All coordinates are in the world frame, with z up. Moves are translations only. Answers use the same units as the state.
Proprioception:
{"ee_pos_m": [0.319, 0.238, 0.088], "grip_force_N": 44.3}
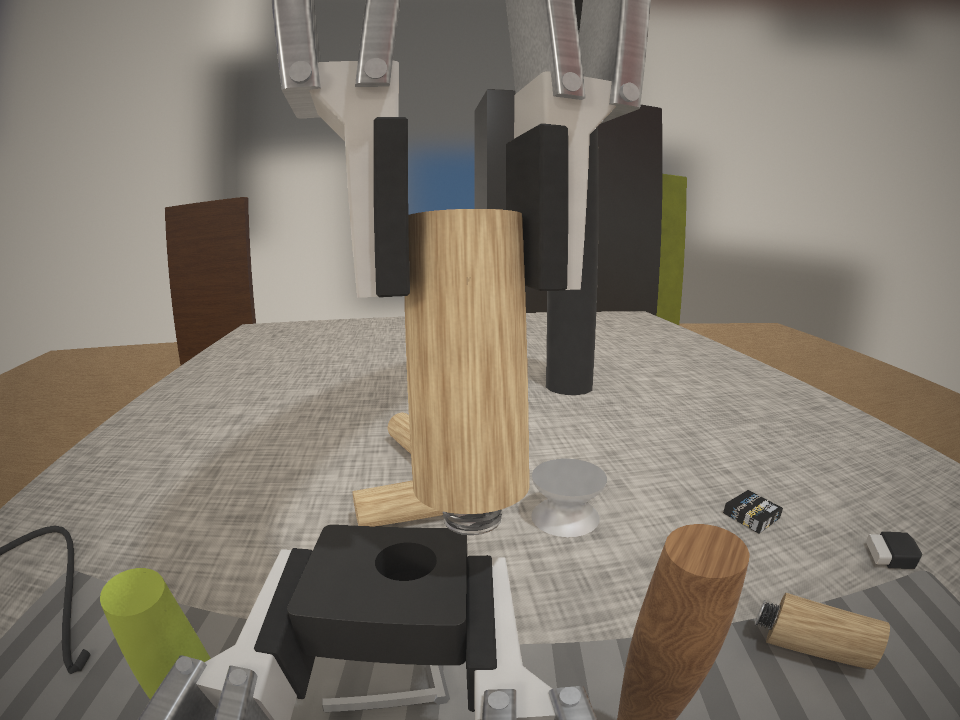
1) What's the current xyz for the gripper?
[0.319, 0.238, 0.088]
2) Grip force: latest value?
44.3 N
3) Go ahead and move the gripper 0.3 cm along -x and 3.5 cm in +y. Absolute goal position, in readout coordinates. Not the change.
[0.316, 0.273, 0.088]
